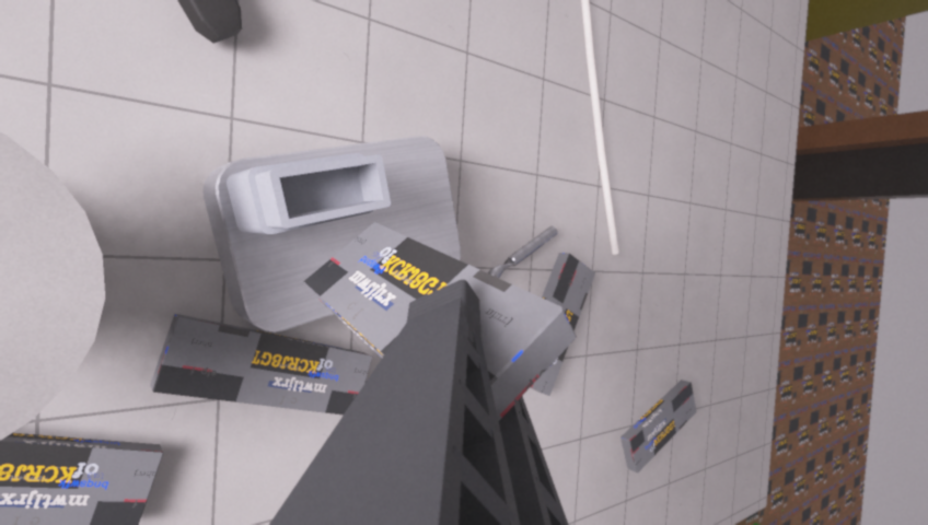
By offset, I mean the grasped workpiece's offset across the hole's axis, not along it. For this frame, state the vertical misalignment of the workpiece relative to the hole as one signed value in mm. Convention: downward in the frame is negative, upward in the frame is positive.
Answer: -21 mm
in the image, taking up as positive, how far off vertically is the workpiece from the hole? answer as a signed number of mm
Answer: -21 mm
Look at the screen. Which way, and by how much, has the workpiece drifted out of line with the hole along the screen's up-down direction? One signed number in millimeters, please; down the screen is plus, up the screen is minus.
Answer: +21 mm
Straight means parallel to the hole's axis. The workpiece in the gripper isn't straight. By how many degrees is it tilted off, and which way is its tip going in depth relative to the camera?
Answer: 2°, tip away from the camera
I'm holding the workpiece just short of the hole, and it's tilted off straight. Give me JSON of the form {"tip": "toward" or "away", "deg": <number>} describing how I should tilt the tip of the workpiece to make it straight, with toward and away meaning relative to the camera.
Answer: {"tip": "toward", "deg": 2}
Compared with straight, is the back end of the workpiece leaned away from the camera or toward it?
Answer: Toward the camera
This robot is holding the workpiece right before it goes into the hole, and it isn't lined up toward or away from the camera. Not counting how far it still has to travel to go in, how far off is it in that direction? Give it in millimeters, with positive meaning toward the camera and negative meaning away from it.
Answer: -3 mm
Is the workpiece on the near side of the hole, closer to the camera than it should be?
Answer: No
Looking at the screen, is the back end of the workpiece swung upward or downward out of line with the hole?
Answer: downward
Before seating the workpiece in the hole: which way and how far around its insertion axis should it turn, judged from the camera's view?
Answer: clockwise 28°
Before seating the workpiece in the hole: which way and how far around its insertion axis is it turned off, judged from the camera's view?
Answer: counterclockwise 28°
